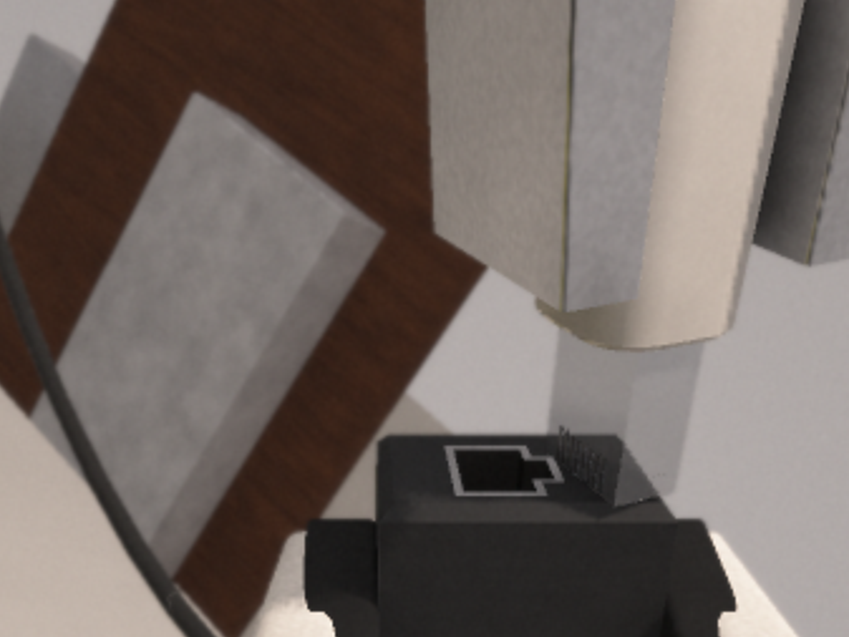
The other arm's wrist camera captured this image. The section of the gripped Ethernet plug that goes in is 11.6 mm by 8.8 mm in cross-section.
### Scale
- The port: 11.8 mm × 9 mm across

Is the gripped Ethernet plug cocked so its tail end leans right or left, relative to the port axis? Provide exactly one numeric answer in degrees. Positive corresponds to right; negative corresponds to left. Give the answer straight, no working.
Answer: +1
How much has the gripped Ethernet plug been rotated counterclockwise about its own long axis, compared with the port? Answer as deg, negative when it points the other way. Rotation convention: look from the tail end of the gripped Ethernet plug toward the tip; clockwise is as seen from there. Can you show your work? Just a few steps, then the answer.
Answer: Across its tip, its midline runs from x=567, y=482 to x=645, y=465
Matched to the port, that would run from x=560, y=473 to x=653, y=473
So it's rolled about 23° counterclockwise
Answer: +23
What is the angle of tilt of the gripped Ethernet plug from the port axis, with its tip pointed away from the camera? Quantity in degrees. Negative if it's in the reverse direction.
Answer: +7
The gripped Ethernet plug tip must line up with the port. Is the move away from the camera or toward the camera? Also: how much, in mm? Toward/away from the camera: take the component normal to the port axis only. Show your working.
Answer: Tip at x=607, y=473, port at x=493, y=469
Gap along the axis ≈ 0.9 mm
Pushed straight in, it lands at x=606, y=482
Its miss has a component of 4.5 px toward the camera
Scale that way ≈ 3.73 px/mm
Offset = 4.5 / 3.73 = 1.2 mm
Answer: away, 1.2 mm
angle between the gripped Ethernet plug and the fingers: 2°
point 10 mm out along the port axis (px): x=499, y=368
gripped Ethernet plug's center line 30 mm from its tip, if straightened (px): x=649, y=124
